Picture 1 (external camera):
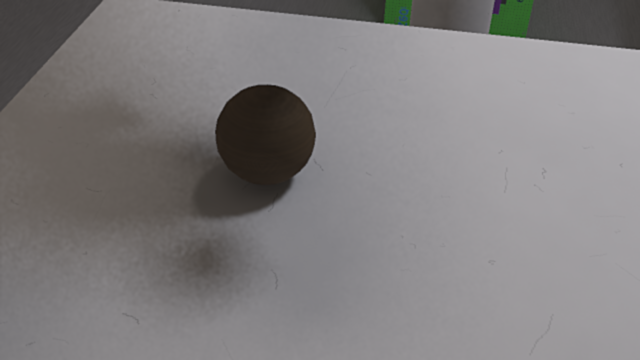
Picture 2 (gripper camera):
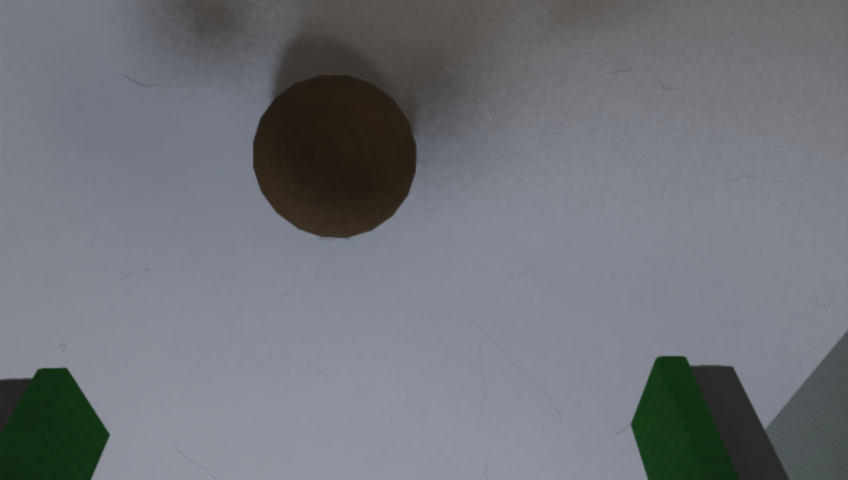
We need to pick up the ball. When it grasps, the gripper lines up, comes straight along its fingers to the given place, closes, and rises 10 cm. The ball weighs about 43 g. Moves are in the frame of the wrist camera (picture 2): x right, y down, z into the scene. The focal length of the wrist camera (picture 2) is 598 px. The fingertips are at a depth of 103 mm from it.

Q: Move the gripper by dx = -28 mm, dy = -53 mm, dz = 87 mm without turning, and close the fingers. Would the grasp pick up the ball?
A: Yes.
